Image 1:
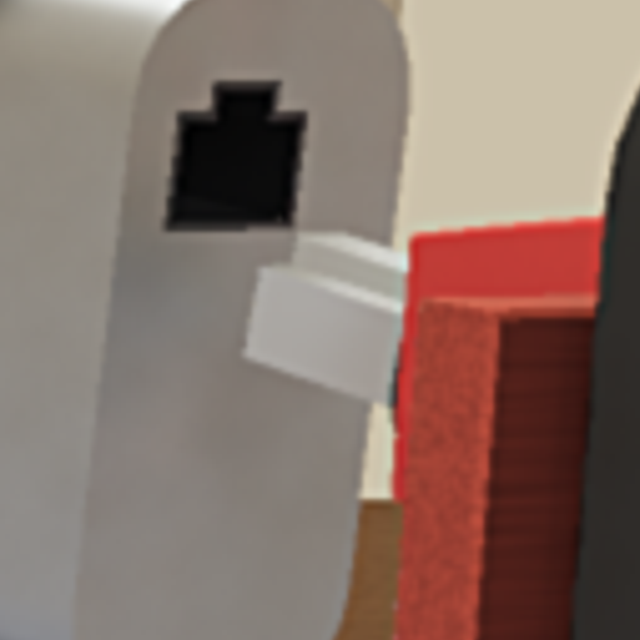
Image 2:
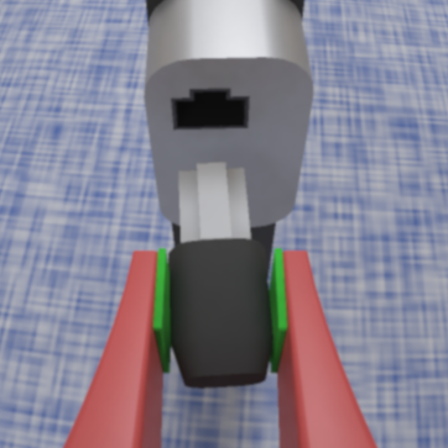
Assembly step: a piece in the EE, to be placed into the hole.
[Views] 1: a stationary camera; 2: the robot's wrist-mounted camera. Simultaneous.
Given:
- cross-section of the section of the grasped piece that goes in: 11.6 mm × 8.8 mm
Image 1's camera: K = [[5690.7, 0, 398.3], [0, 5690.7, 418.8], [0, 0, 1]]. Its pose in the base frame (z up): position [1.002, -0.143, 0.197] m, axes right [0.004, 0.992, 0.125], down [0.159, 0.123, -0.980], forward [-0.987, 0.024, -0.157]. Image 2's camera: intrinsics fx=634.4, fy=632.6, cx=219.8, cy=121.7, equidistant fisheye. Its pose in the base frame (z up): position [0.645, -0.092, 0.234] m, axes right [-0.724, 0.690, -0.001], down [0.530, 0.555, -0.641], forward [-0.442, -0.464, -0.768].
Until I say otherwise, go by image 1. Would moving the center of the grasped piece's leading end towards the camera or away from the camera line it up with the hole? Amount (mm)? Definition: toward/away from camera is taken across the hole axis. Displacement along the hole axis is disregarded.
towards, 1.3 mm
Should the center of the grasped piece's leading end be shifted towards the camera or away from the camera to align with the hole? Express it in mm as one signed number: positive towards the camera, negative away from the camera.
1.3
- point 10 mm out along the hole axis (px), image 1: [338, 194]
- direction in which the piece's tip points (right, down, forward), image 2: [-0.06, -0.81, 0.58]
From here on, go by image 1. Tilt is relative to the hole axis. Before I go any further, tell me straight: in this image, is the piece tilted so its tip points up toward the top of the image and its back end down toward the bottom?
Yes
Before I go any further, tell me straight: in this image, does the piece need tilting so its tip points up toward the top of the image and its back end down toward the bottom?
No
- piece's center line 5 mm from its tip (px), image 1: [355, 326]
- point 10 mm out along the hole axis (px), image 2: [211, 158]
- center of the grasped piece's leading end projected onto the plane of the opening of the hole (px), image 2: [210, 142]
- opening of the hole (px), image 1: [236, 170]
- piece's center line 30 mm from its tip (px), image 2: [222, 337]
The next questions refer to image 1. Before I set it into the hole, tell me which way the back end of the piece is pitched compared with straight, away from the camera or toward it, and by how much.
Away from the camera by 2.5°
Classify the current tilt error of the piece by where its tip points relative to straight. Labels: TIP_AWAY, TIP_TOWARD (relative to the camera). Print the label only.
TIP_TOWARD
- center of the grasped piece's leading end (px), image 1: [303, 308]
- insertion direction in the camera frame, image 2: [-0.03, -0.77, 0.64]
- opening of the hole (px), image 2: [210, 113]
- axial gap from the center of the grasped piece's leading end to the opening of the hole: 8.1 mm
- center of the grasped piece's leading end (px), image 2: [211, 177]
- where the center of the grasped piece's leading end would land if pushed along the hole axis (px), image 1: [220, 287]
